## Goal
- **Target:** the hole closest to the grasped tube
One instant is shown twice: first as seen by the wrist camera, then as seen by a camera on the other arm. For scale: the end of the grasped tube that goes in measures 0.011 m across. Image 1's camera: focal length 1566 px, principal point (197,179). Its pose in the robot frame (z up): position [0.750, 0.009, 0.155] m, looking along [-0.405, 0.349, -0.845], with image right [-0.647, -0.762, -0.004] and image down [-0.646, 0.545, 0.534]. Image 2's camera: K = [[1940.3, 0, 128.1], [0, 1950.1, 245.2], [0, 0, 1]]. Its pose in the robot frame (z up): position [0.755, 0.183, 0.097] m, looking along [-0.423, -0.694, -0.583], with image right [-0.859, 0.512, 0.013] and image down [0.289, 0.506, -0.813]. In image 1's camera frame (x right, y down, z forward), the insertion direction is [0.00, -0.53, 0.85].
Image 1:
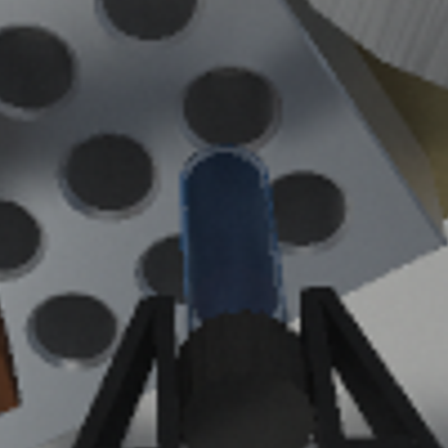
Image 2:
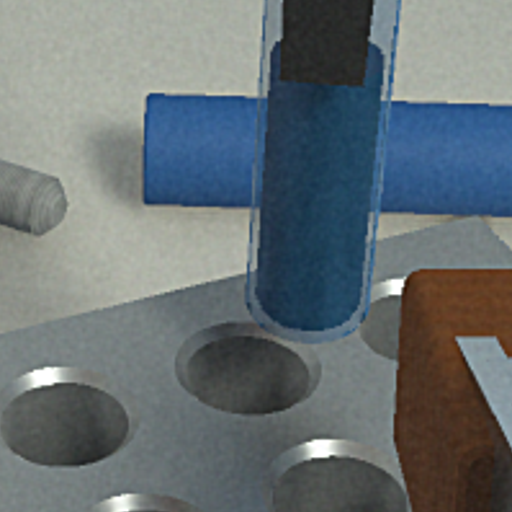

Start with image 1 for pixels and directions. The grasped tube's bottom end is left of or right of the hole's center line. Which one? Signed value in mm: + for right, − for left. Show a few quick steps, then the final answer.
Tip at (223,178), hole at (229,112)
Gap along the axis ≈ 7.7 mm
Pushed straight in, it lands at (223,145)
Its miss has a component of 6.8 px left
Scale that way ≈ 7.9 px/mm
Offset = 6.8 / 7.9 = 0.9 mm
Answer: -0.9

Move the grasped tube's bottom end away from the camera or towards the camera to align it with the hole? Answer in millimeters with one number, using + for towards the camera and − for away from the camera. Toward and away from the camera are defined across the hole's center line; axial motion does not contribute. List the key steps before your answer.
Image 1: tip at (223,178), hole at (229,112)
Image 2: tip at (306,310), hole at (247,366)
Let g be the gap along the axis, d the offset away from image 1's camera, and s the offset to the right in image 1
s ≈ -0.9 mm
In image 1 it looks 8.1 mm out along the axis: 0.5 g + 0.87 d = 8.1
In image 2 it looks 5.3 mm out along the axis: 0.78 g - 0.03 d + 0.63 s = 5.3
Solving: g = 7.7 mm, d = 4.9 mm
Answer: 4.9

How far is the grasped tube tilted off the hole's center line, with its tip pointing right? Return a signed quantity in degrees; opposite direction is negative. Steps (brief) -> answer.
Tip at (223,178)
30 mm back along its center line: (238,327)
If it were straight, that would be at (226,327)
The difference has a component of 11.6 px right
At about 9.34 px/mm, that's 11.6 / 9.34 = 1.2 mm
Its rear end leans asin(1.2 / 30) = 2° that way, so its tip points left
Answer: -2
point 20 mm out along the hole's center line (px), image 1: (231,198)
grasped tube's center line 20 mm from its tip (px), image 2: (322,114)
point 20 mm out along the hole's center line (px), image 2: (259,185)
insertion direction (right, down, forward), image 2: [-0.01, 0.81, 0.58]
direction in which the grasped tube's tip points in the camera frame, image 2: [-0.02, 0.84, 0.55]
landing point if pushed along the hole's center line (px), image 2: (300,378)

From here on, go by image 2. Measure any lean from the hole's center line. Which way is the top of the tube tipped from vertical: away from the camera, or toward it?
away
